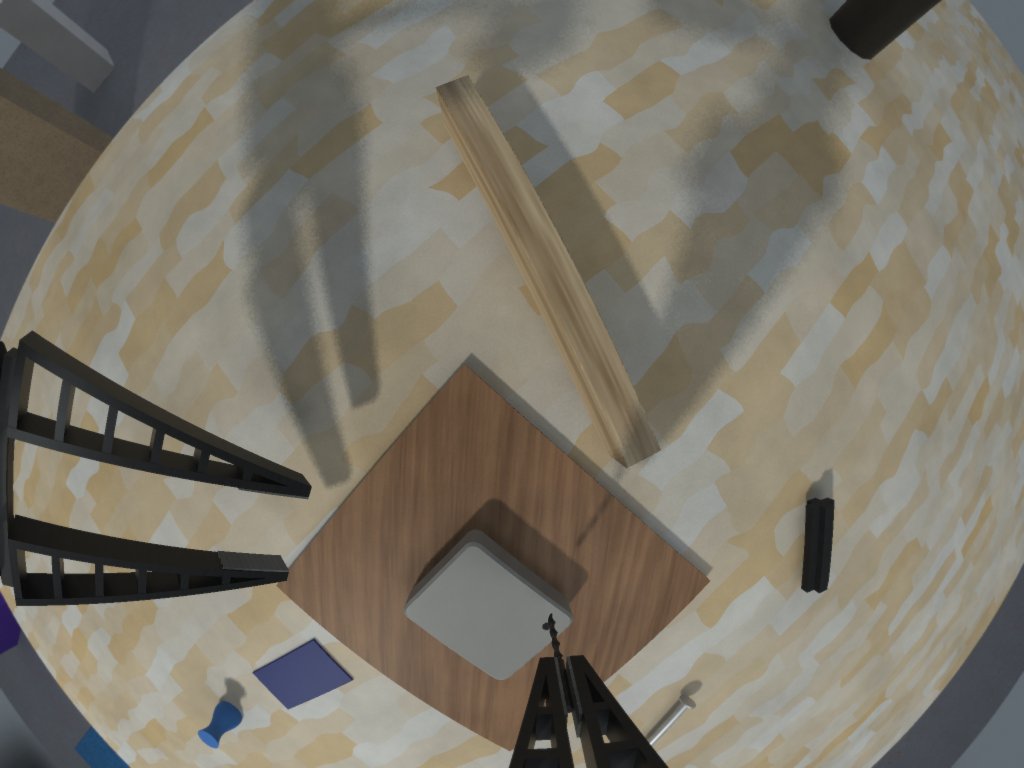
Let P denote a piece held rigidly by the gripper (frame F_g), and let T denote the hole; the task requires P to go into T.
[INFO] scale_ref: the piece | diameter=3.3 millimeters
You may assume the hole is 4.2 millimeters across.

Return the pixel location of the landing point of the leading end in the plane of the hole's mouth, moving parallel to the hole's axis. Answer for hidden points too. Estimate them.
[548, 607]
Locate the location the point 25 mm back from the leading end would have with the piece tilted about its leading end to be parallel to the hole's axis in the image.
[556, 648]
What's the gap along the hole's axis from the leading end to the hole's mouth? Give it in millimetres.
8.2 mm
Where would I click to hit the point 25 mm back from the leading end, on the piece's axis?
[556, 648]
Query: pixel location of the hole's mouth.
[546, 626]
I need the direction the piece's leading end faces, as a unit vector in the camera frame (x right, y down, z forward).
[-0.02, -0.01, 1.00]
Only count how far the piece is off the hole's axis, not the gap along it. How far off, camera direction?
10.4 mm too close to the camera.
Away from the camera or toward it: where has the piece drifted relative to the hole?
Toward it
